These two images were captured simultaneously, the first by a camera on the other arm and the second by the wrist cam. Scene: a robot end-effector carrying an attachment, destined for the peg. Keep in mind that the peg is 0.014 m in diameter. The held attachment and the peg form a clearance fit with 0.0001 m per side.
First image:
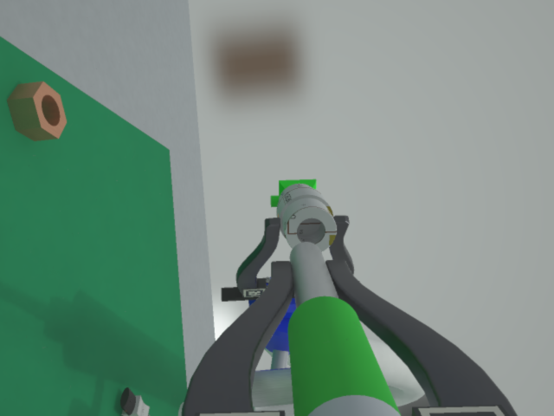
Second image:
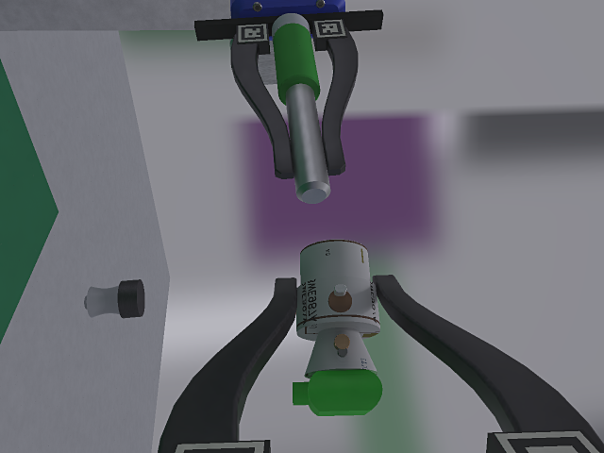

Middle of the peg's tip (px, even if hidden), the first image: (305, 256)
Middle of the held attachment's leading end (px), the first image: (311, 231)
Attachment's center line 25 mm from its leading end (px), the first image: (303, 214)
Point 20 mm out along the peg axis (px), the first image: (302, 242)
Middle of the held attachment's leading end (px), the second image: (333, 253)
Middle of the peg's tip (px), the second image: (314, 196)
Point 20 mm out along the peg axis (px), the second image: (319, 238)
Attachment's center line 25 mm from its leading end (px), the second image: (337, 318)
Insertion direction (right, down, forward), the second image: [-0.10, -0.82, 0.56]
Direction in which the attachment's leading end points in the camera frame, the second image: [-0.02, -0.89, 0.46]
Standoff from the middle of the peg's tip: 25 mm
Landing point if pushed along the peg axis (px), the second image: (325, 201)
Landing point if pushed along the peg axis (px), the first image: (316, 247)
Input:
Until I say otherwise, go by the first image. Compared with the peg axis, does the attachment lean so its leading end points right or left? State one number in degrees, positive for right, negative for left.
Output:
2
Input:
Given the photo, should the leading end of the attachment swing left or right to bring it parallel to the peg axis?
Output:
Left
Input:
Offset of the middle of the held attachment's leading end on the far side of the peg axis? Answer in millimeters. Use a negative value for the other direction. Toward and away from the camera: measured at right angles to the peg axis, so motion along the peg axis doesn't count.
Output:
-2
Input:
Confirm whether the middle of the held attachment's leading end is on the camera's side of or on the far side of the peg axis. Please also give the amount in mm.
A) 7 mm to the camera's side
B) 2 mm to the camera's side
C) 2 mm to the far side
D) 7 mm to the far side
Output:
B
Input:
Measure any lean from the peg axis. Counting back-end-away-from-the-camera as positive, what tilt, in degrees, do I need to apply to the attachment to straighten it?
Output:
8 degrees
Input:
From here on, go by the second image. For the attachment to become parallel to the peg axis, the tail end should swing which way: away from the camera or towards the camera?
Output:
Towards
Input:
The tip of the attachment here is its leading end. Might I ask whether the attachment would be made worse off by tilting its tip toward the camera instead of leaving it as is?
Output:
Yes
